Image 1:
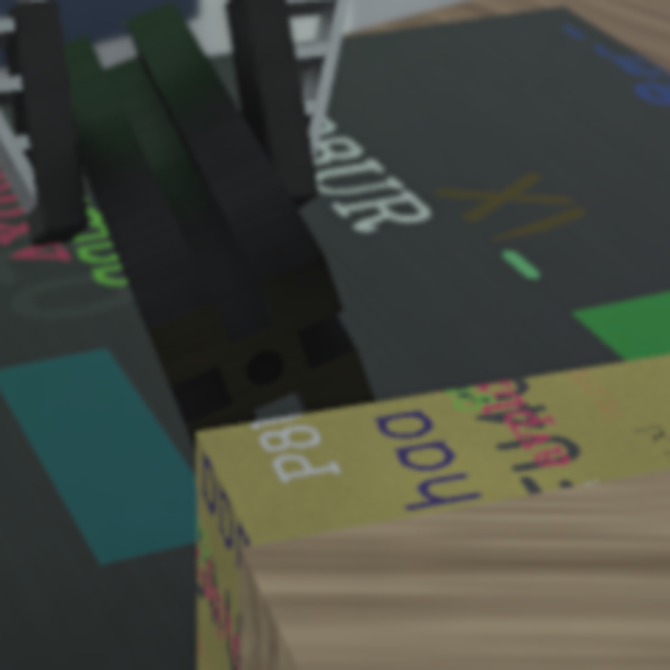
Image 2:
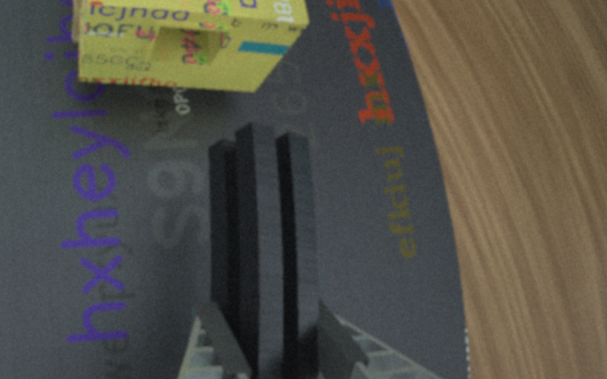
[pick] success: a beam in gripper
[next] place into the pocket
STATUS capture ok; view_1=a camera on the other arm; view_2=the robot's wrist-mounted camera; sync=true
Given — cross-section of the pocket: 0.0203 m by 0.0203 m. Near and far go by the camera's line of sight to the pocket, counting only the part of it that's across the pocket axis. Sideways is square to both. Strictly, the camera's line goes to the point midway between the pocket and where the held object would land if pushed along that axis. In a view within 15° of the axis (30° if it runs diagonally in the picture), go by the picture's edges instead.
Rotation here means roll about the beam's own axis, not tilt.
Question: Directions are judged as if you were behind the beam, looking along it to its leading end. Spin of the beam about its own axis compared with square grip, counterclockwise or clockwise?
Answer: Clockwise
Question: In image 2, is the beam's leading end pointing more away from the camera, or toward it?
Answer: Away
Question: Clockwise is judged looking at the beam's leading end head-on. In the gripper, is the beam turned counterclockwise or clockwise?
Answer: Counterclockwise
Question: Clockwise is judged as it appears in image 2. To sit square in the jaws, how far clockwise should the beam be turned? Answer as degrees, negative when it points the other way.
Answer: -18
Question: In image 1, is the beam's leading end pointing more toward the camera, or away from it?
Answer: Toward
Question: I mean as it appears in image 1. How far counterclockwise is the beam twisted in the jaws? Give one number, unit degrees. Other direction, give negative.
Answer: 18
